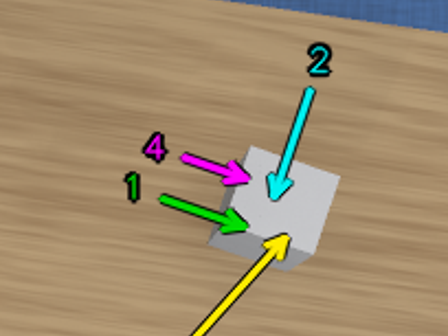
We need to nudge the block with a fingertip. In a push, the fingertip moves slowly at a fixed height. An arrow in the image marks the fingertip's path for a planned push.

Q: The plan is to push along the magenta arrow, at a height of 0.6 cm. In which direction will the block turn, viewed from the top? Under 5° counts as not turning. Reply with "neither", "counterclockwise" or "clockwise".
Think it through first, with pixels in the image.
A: The push goes from (184, 157) to (245, 178).
In the image, it goes mostly right.
The center of mass is at (269, 212). Projected to the push's height, it's at (262, 219).
The push's line passes above the center of mass.
Pushing right, above the center of mass, turns it clockwise.
Answer: clockwise
